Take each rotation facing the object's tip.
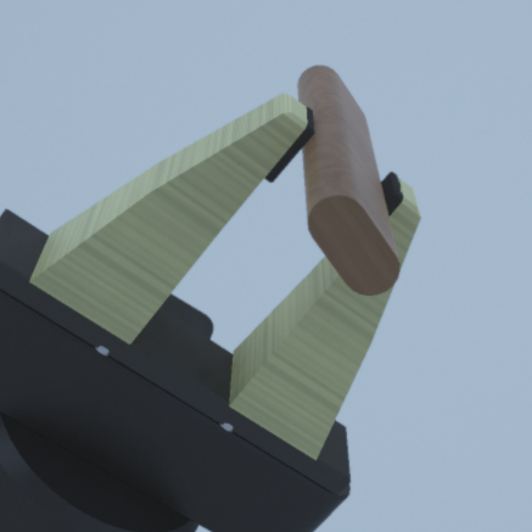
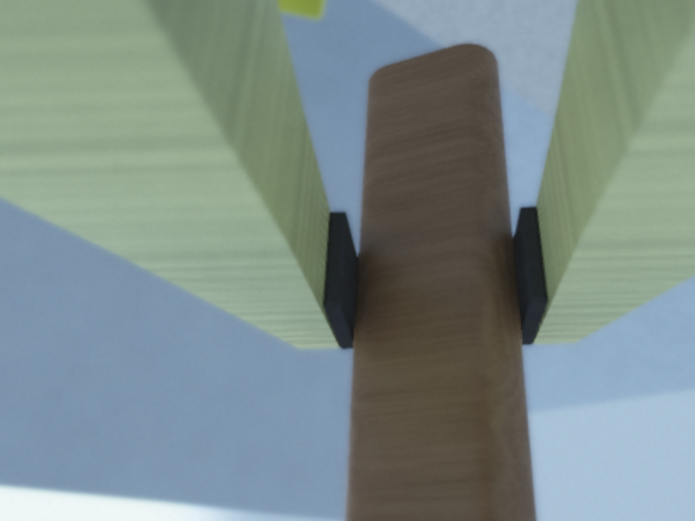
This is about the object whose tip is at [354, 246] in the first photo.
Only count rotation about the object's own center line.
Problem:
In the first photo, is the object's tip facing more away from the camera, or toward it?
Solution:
toward

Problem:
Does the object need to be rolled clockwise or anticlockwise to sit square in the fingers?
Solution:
anticlockwise

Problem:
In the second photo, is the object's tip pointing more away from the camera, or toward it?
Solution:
away

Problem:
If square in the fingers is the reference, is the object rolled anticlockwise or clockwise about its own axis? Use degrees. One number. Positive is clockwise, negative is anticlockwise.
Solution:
18
